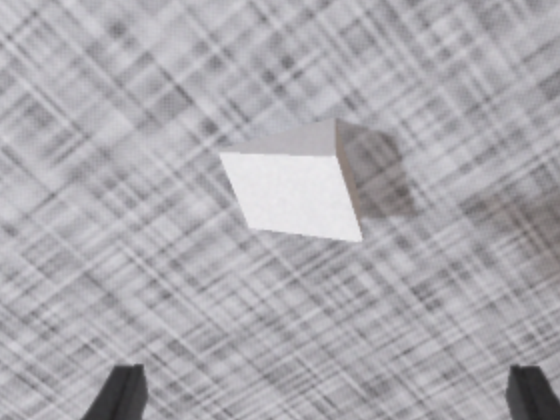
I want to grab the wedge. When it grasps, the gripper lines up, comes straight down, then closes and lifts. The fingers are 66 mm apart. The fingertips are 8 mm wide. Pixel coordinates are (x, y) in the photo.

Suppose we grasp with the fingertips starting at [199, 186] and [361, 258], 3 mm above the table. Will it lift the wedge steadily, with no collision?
No
